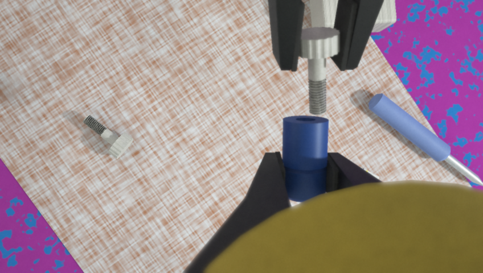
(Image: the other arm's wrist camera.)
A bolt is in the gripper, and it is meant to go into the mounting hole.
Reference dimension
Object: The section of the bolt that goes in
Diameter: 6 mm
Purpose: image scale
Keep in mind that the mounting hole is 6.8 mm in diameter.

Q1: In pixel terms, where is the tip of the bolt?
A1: (317, 111)
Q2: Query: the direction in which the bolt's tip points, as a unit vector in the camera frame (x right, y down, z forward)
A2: [0.10, 0.87, 0.47]
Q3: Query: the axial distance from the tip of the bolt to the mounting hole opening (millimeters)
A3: 2.8 mm
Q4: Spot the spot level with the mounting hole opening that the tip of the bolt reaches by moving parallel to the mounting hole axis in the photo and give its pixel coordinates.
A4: (317, 119)
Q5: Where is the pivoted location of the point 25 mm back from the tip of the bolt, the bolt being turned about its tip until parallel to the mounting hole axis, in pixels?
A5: (320, 36)
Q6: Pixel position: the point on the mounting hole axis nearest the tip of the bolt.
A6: (305, 111)
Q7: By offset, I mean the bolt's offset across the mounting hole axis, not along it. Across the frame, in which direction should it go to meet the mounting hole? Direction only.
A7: left
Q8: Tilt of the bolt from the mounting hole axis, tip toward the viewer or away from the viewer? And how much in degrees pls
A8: Away, 17°
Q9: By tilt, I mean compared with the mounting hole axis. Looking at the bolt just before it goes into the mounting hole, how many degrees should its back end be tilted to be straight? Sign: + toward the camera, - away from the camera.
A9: -17°
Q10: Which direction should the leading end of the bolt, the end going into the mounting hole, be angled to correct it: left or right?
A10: left
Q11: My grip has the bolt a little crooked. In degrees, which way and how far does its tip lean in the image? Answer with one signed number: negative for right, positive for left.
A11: -3°
